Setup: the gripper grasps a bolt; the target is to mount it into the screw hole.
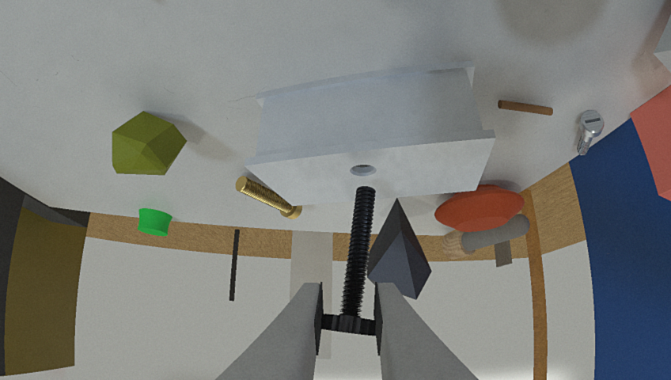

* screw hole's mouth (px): (363, 170)
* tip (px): (366, 190)
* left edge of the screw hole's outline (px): (352, 170)
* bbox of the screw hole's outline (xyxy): [352, 165, 374, 175]
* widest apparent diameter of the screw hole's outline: 22 px
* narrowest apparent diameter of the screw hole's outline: 9 px
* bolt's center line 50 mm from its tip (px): (349, 320)
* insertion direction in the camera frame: [0.01, -0.93, 0.37]
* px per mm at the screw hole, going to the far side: 1.1
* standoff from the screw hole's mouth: 9 mm
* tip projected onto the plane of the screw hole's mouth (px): (365, 169)
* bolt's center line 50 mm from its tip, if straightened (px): (367, 321)

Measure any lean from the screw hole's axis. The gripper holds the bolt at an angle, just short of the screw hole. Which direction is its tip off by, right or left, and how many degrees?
Right, 7 degrees

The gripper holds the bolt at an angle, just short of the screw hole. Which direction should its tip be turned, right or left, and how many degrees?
Left, 7 degrees

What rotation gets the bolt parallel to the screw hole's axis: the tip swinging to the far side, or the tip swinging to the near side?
near side

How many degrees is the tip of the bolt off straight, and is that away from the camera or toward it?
5°, away from the camera

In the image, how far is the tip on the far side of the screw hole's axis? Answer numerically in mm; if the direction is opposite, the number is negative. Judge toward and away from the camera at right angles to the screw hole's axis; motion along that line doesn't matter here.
-1
